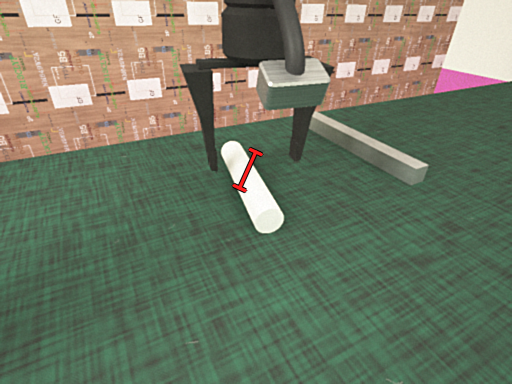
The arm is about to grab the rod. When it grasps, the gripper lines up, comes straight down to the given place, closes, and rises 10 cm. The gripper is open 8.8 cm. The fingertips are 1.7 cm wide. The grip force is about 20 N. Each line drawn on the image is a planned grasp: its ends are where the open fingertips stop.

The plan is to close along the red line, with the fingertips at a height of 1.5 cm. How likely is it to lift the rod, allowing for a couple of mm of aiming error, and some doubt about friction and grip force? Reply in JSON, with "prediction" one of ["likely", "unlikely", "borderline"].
{"prediction": "unlikely"}
